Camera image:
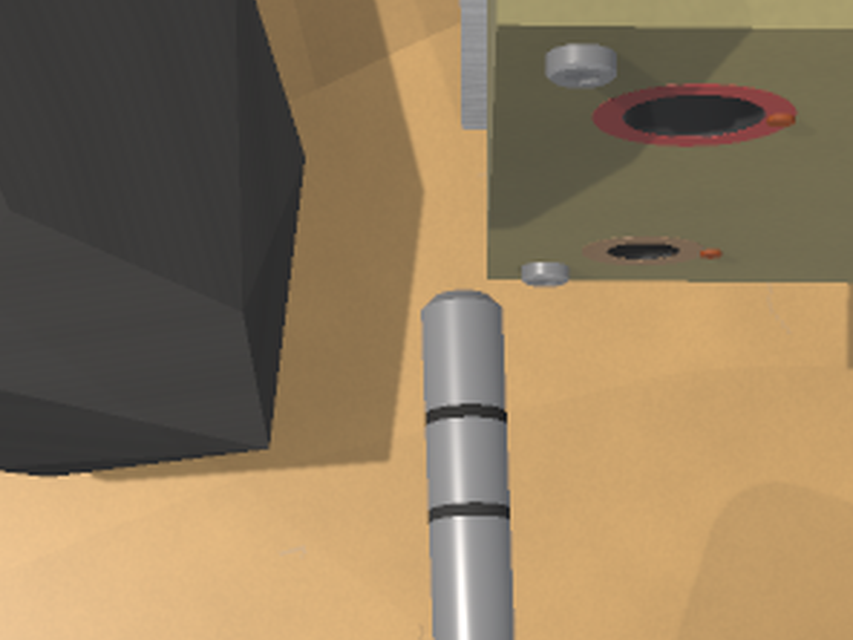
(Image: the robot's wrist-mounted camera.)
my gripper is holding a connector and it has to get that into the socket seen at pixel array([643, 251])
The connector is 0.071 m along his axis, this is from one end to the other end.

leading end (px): (461, 298)
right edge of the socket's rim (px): (680, 251)
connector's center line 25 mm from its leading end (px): (473, 619)
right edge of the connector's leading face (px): (489, 297)
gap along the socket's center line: 9.6 mm
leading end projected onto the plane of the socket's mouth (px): (461, 171)
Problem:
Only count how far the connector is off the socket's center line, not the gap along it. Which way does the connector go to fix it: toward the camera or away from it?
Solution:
Away from the camera, 26.3 mm.
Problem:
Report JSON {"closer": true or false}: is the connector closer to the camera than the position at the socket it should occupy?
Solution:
{"closer": true}
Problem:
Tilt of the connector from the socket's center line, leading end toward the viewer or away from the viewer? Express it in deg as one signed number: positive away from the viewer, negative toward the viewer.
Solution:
5
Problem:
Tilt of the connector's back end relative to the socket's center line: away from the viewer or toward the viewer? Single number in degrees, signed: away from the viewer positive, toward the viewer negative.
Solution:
-5
